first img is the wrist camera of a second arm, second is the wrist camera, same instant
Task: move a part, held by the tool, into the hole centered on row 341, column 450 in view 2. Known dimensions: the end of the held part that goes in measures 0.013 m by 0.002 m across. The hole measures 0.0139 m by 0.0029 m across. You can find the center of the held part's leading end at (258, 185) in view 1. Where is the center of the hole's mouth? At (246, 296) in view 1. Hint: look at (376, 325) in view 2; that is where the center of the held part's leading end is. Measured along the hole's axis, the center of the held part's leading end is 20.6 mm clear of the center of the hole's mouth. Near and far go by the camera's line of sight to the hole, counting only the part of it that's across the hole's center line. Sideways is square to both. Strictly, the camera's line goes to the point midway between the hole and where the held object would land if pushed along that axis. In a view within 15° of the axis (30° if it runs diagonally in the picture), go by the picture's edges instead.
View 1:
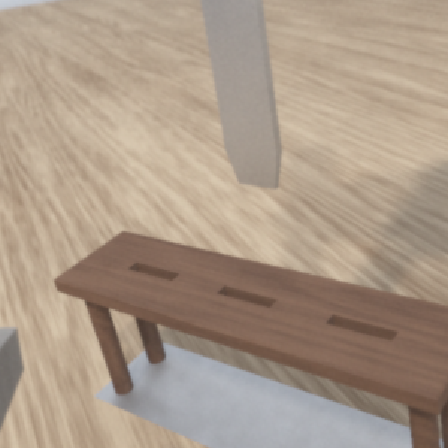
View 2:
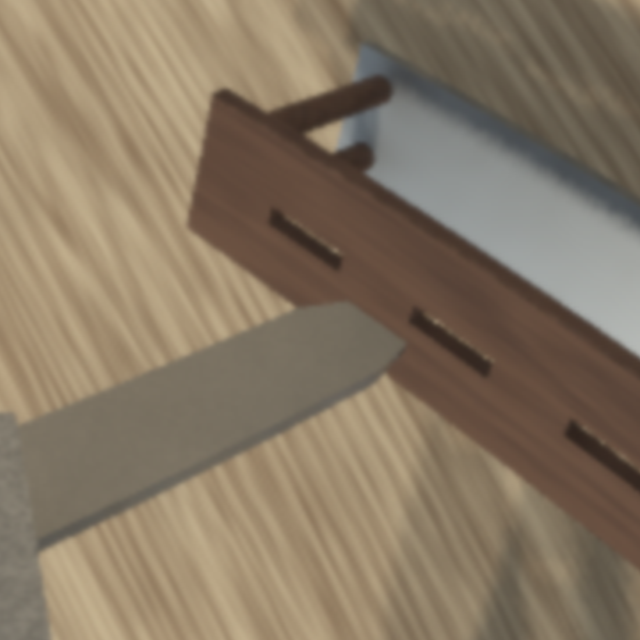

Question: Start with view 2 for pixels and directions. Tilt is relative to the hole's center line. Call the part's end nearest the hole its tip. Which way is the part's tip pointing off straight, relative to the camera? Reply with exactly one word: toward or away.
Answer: away

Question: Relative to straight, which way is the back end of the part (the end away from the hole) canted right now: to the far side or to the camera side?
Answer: Camera side

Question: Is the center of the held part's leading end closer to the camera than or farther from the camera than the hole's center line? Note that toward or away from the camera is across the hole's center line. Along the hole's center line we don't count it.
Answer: Closer

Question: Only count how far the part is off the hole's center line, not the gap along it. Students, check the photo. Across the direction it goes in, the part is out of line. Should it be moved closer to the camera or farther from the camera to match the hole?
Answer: Farther

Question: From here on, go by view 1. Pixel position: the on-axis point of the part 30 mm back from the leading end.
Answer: (237, 42)

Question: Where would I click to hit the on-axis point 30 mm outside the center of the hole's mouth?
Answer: (218, 167)

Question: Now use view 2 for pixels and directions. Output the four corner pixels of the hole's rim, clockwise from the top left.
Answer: (414, 304), (493, 361), (486, 379), (408, 322)

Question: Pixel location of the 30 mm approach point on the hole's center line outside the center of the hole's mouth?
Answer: (304, 426)

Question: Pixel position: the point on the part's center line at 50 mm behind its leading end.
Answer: (54, 474)

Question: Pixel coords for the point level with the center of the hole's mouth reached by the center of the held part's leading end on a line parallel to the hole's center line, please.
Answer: (472, 272)

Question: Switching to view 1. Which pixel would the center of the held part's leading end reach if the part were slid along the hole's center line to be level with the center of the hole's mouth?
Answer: (274, 268)

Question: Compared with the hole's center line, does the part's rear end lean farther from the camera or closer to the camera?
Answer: Farther

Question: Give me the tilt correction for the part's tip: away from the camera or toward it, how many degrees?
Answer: Away from the camera, 2°

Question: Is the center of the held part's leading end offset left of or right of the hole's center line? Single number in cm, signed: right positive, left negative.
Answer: +0.70

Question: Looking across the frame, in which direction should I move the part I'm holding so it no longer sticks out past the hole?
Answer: To the left.
